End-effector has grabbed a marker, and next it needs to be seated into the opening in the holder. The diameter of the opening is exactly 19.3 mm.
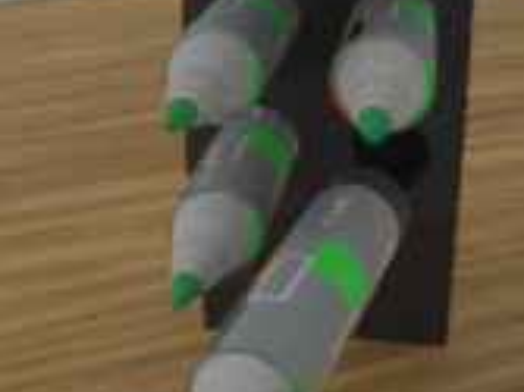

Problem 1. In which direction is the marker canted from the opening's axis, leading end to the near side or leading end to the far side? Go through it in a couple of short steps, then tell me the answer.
If it were straight, the marker would be seen about 22° from end-on
It's seen about 26° from end-on
Its tail end leans 26 - 22 = 4° to the far side, so its leading end points to the near side
Answer: near side

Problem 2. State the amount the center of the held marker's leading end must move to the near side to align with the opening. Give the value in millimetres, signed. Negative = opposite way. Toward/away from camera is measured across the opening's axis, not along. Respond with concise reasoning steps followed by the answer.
Leading end at (365, 207), opening at (387, 154)
Gap along the axis ≈ 31.3 mm
Pushed straight in, it lands at (374, 158)
Its miss has a component of 5.8 px to the far side
Scale that way ≈ 4.16 px/mm
Offset = 5.8 / 4.16 = 1.4 mm
Answer: 1.4

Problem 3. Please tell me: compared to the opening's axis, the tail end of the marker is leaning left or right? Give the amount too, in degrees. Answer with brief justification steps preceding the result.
Leading end at (365, 207)
50 mm back along its center line: (292, 325)
If it were straight, that would be at (344, 322)
The difference has a component of 52.2 px left
At about 6.29 px/mm, that's 52.2 / 6.29 = 8.3 mm
Its tail end leans asin(8.3 / 50) = 10° that way, so its leading end points right
Answer: left, 10 degrees
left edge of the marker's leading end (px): (327, 198)
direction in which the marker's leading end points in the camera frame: [0.31, -0.50, 0.81]
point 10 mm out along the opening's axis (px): (385, 168)
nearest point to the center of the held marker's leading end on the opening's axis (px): (380, 203)
